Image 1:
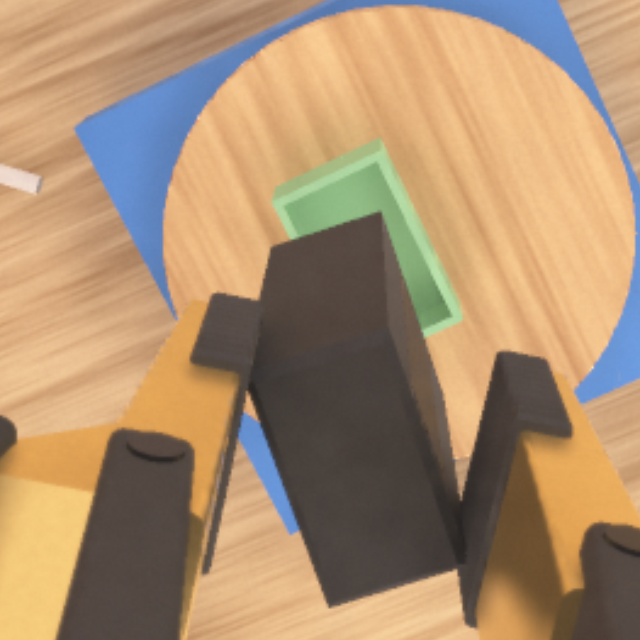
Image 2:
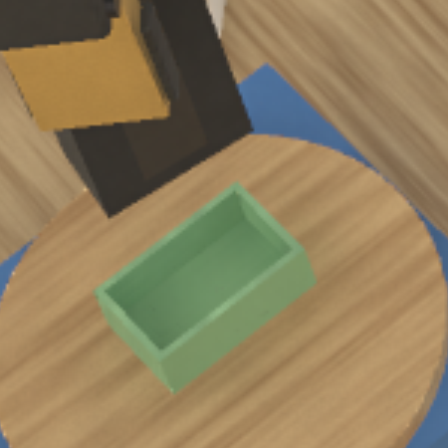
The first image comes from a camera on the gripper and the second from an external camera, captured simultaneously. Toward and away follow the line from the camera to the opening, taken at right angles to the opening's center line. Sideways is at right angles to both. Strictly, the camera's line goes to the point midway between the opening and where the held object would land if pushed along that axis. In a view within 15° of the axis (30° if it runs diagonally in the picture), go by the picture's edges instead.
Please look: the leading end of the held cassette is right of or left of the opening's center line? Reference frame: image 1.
left
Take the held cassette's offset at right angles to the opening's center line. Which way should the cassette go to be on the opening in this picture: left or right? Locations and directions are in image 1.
right
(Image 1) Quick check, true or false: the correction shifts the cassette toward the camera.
False
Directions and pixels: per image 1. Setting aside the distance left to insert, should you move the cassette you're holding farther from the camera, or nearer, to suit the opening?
Farther
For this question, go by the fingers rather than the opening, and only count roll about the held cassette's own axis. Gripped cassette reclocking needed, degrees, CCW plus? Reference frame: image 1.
-30°
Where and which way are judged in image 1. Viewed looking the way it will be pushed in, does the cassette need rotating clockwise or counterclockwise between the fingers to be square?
clockwise
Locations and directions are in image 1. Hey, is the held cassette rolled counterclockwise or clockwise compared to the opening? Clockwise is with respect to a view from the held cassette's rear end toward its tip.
clockwise
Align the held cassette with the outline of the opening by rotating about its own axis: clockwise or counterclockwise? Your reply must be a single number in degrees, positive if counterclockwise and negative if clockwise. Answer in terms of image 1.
+7
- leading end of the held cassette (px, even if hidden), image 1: (358, 318)
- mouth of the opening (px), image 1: (368, 261)
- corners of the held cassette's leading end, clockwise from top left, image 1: (282, 249), (375, 218), (432, 386), (341, 415)
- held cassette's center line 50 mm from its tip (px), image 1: (357, 466)
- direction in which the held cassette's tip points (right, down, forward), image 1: [0.00, -0.22, 0.97]
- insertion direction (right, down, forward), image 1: [0.00, -0.22, 0.97]
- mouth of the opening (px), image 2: (198, 269)
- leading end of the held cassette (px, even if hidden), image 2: (160, 146)
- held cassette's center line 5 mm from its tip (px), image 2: (153, 129)
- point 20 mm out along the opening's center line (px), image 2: (173, 207)
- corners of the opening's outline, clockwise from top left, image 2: (104, 290), (235, 190), (293, 248), (161, 351)
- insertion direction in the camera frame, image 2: [0.14, 0.61, 0.78]
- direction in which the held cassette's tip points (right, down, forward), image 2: [0.14, 0.61, 0.78]
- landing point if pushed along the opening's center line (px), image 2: (206, 259)
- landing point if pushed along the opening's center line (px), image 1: (358, 251)
